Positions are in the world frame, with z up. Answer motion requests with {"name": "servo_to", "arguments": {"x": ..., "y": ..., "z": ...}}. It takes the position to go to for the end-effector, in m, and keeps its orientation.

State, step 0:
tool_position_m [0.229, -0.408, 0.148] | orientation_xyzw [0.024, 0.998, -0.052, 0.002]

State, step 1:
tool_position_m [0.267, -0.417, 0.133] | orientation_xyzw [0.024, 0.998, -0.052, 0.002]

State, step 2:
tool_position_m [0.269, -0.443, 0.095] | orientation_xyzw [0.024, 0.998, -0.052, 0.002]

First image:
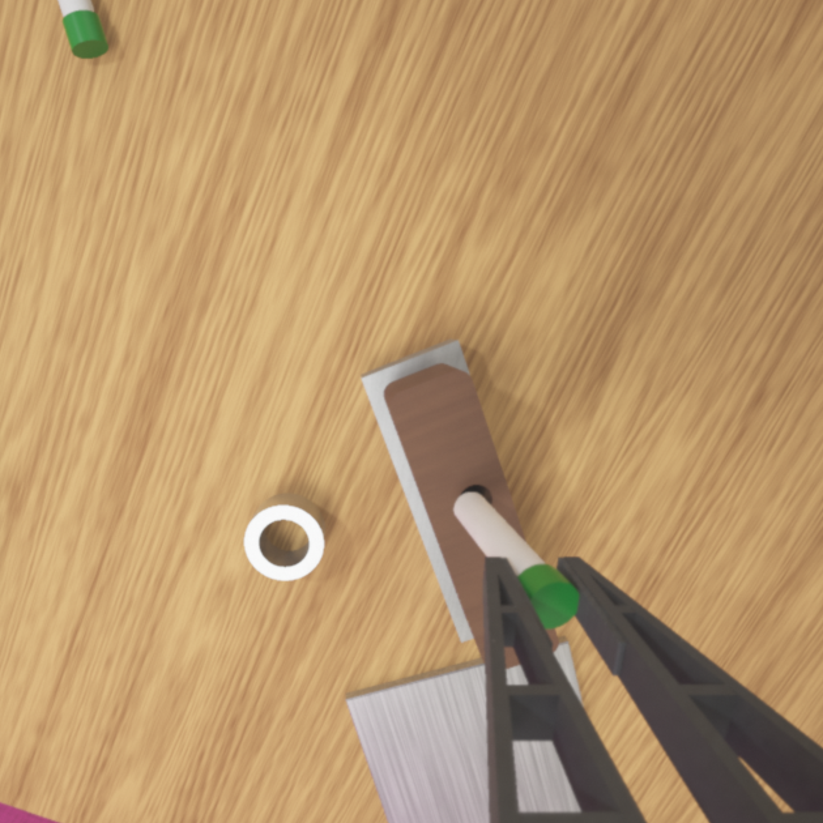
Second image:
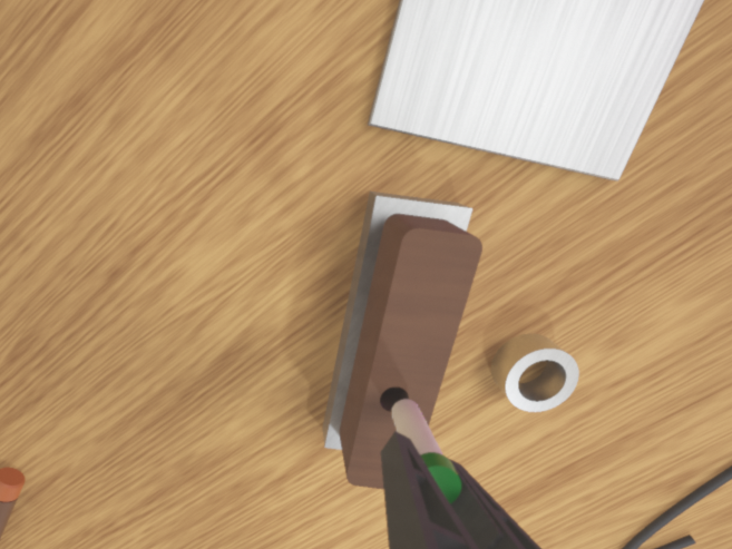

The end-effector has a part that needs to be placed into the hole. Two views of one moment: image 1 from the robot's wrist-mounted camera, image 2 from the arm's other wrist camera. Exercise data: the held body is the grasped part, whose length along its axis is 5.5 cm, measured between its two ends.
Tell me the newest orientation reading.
[0.024, 0.998, -0.052, 0.002]
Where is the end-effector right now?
[0.269, -0.443, 0.095]
